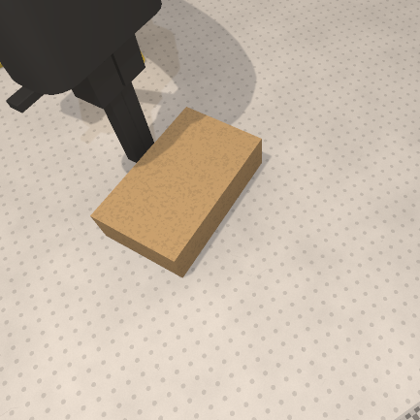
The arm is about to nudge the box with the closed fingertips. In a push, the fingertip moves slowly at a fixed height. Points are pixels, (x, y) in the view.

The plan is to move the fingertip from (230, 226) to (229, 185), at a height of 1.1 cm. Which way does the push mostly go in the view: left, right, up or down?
up

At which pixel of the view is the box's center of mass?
(184, 186)

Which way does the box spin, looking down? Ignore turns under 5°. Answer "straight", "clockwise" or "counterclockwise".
counterclockwise
